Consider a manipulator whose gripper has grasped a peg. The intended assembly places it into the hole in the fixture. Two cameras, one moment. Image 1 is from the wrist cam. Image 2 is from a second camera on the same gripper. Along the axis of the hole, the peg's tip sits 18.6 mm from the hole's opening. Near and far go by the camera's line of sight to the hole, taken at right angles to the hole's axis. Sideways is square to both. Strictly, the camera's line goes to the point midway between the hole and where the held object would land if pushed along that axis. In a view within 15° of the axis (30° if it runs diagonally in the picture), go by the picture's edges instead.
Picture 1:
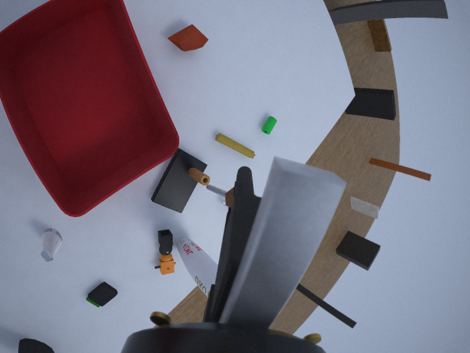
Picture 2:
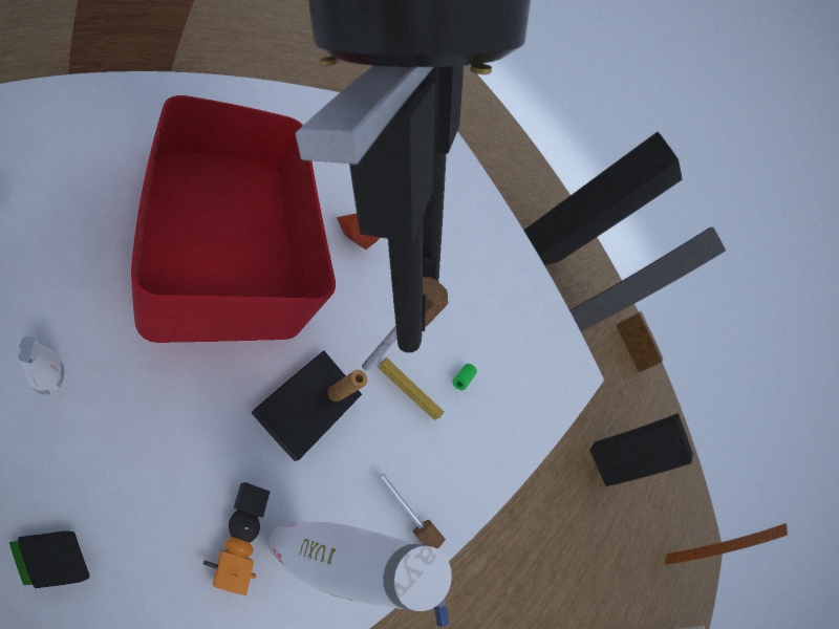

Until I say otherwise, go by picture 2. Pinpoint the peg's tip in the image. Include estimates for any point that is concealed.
(365, 367)

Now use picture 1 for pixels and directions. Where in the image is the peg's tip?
(208, 187)

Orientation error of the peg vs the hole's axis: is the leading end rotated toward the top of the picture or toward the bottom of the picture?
Down

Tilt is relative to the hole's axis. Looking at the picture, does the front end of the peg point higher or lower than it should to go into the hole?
lower

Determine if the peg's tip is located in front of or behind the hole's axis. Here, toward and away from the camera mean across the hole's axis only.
In front

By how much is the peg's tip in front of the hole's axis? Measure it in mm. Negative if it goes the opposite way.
4.0

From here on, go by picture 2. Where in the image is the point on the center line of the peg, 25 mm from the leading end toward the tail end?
(385, 344)

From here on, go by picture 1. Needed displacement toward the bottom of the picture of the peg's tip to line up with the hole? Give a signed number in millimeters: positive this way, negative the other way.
-4.0

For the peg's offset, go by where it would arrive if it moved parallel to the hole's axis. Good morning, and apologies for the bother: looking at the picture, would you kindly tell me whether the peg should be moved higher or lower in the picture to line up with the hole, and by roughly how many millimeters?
Higher, by 4.0 mm

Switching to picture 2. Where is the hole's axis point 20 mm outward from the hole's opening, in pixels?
(375, 368)

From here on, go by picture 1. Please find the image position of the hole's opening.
(205, 180)

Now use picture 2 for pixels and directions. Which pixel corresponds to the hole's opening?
(359, 378)

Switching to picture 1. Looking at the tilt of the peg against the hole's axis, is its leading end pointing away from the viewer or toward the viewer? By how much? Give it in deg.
9.4° away

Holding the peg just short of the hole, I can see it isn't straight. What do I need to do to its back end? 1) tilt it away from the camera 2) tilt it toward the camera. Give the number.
1

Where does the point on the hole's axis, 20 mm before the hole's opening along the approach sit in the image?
(214, 185)

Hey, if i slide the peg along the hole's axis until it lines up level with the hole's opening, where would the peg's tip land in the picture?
(200, 181)

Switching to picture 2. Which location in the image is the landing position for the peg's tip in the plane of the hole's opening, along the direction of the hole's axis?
(351, 376)
